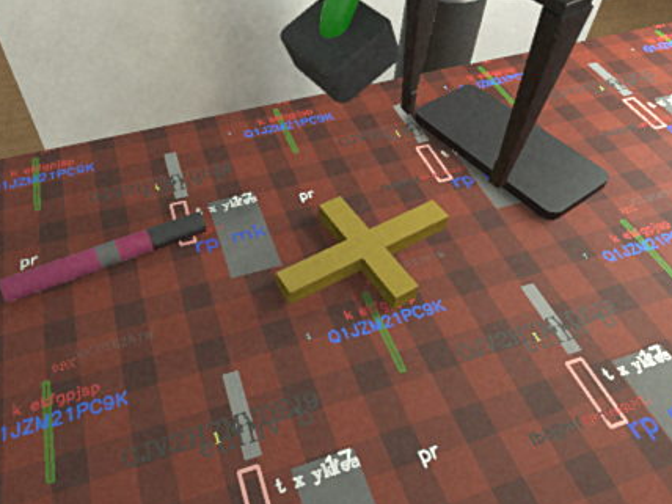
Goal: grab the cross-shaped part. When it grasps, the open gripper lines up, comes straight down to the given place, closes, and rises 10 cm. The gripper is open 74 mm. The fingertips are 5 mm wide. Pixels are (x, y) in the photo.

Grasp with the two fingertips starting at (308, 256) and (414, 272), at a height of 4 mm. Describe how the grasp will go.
It's held firmly, and lifts cleanly.
